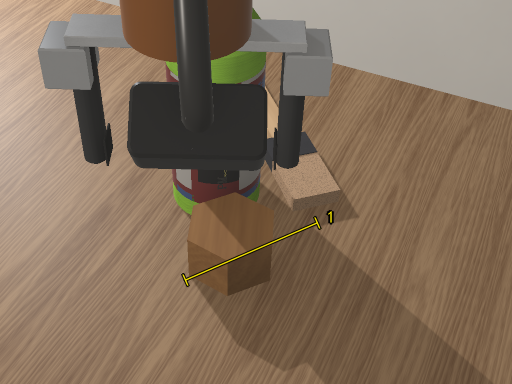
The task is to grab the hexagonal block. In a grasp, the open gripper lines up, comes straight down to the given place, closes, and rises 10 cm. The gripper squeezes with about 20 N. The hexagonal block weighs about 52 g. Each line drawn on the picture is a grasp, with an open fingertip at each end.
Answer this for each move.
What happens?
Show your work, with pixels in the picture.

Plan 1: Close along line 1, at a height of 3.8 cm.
Open fingertips: (185, 280) and (317, 222)
Way in: clear.
Between the pads: nothing. They close 0.3 cm short of it.
Answer: The fingers miss it, and close on air.
